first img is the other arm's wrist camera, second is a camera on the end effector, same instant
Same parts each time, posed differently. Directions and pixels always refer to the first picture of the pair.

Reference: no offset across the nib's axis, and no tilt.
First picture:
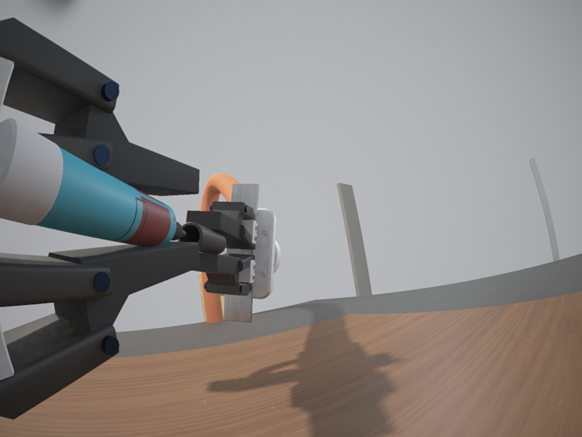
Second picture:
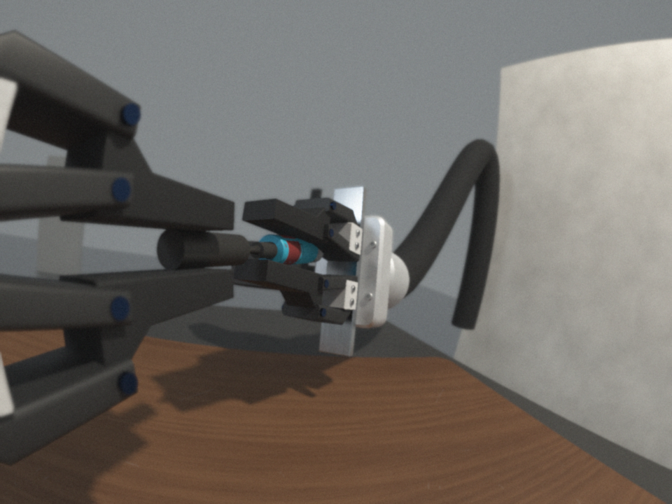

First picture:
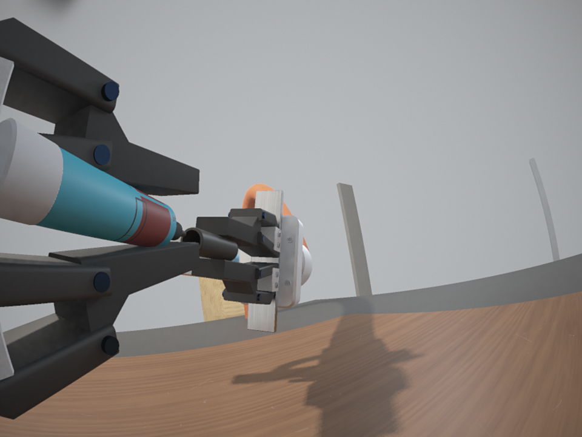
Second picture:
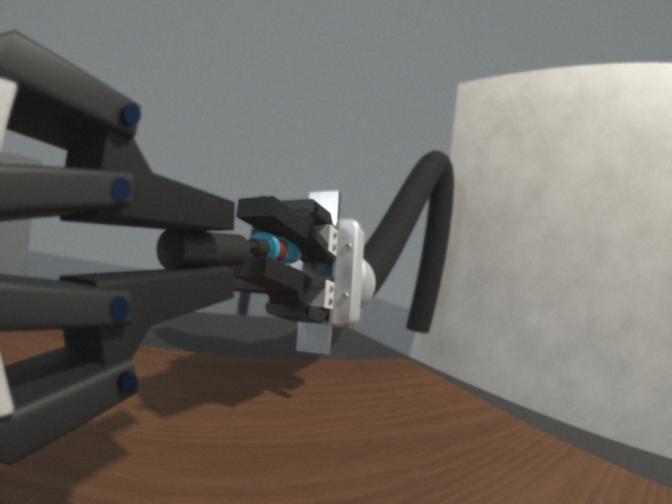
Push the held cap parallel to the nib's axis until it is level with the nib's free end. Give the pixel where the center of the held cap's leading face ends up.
(184, 239)

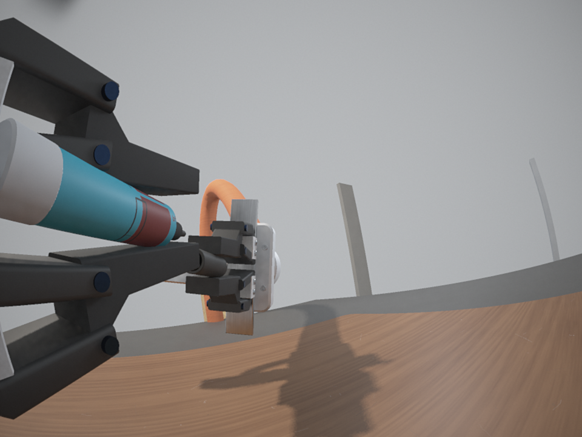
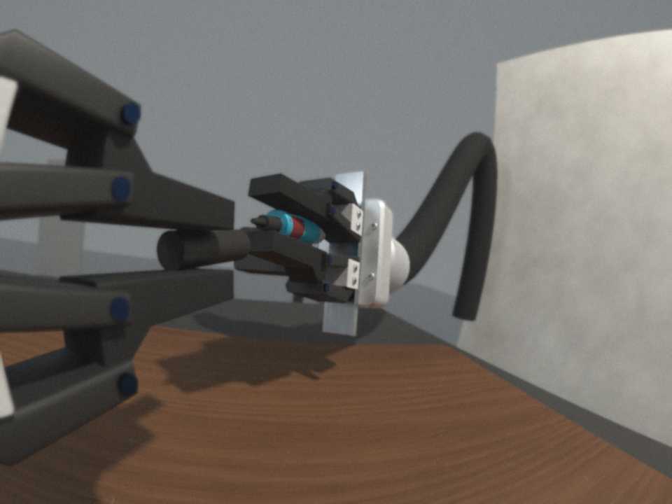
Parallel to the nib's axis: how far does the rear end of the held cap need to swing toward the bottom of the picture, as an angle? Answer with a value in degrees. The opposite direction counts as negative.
-4
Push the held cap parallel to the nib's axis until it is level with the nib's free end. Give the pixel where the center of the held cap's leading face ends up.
(180, 259)

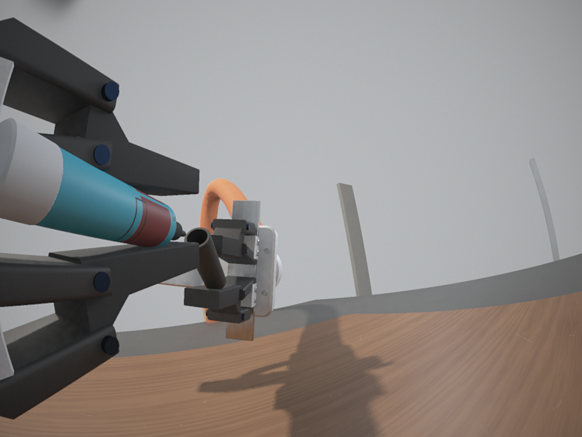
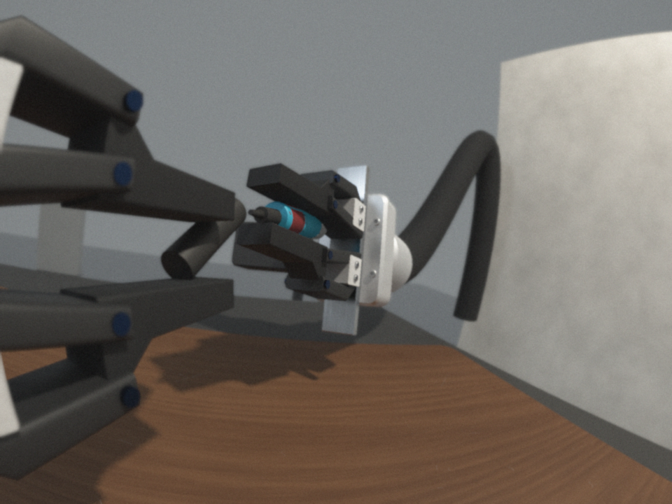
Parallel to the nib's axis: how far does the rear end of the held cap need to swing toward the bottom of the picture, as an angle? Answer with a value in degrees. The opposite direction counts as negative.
-32
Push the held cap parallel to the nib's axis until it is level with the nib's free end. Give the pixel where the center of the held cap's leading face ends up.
(188, 234)

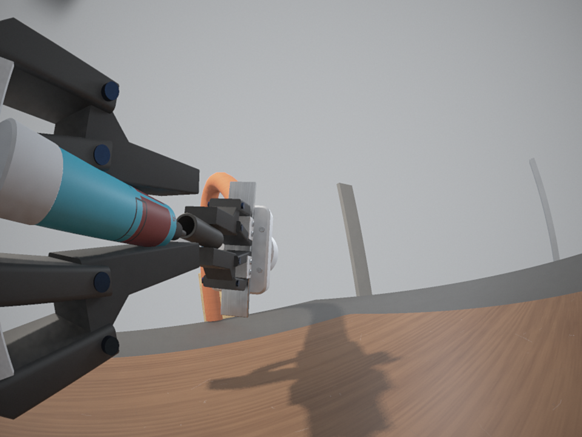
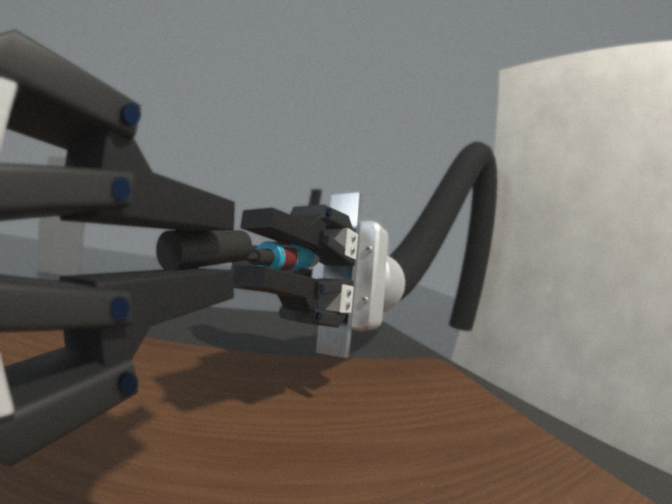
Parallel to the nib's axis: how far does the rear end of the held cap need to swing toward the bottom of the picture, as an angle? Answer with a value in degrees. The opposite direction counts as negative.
-3
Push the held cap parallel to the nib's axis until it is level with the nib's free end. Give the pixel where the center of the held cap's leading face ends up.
(174, 221)
